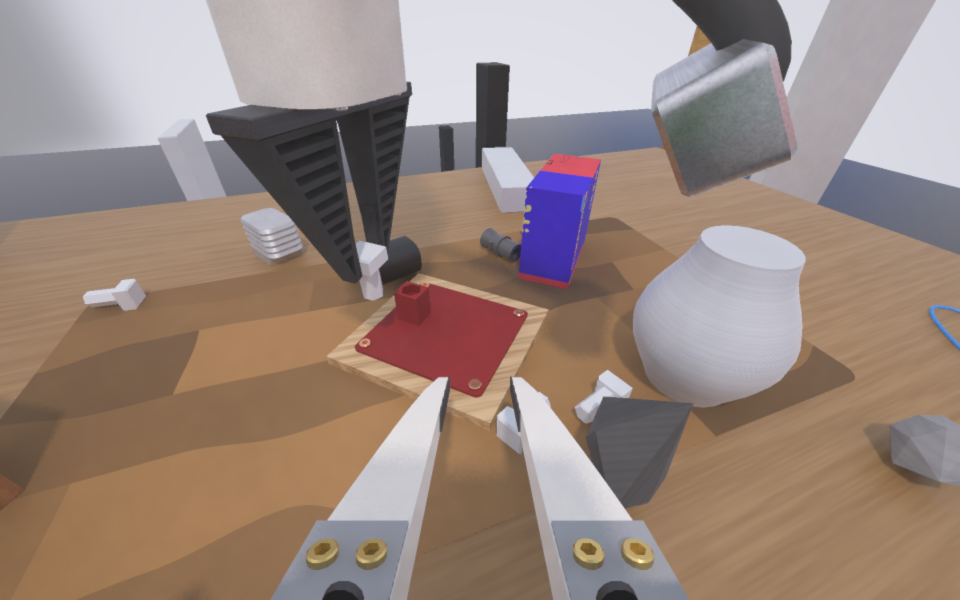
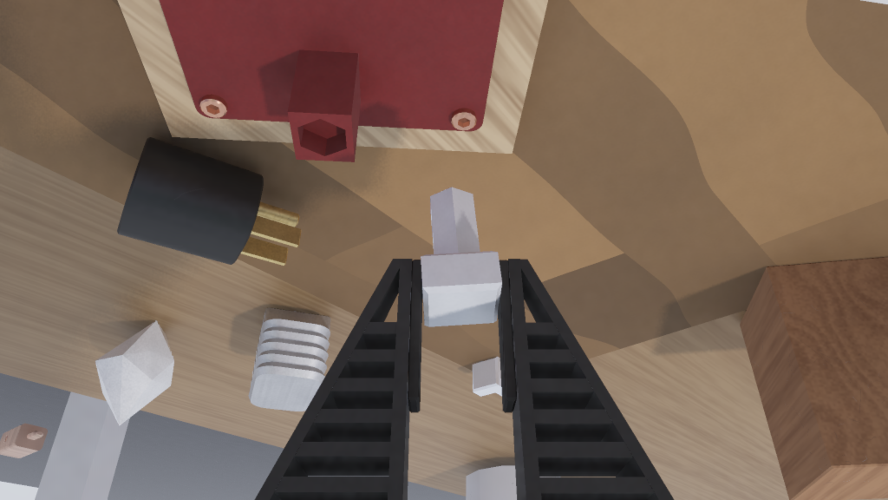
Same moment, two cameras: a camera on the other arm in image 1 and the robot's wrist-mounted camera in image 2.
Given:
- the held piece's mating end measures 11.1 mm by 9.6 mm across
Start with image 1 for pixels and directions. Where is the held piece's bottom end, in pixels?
[374, 295]
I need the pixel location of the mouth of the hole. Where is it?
[411, 289]
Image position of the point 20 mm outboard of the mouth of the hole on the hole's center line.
[407, 262]
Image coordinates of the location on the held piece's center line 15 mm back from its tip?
[368, 272]
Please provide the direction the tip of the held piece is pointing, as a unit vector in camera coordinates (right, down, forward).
[0.00, 0.75, 0.66]
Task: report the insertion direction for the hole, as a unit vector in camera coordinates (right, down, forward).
[-0.01, 0.80, 0.60]
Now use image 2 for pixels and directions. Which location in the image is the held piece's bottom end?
[451, 200]
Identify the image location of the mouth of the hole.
[322, 138]
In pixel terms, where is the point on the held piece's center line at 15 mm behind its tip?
[456, 254]
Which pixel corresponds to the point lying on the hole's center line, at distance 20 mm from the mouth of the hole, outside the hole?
[313, 205]
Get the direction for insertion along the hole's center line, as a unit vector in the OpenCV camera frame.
[0.00, -0.83, 0.55]
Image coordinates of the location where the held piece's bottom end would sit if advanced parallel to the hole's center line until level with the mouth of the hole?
[450, 148]
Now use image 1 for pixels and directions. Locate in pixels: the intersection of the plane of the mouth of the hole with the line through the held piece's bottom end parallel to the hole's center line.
[378, 317]
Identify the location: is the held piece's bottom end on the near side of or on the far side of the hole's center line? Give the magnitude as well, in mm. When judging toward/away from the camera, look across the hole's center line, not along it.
22 mm to the near side
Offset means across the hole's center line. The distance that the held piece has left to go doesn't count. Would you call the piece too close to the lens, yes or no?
Yes
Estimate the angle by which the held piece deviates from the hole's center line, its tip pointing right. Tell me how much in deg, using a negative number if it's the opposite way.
2
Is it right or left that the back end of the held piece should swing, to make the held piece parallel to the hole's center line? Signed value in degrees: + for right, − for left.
2
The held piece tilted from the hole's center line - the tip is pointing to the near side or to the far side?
far side
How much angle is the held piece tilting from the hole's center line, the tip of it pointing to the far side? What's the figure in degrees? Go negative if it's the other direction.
4
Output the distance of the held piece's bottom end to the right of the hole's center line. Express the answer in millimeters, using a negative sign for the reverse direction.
-21
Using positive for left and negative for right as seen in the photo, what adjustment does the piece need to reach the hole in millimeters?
-21 mm
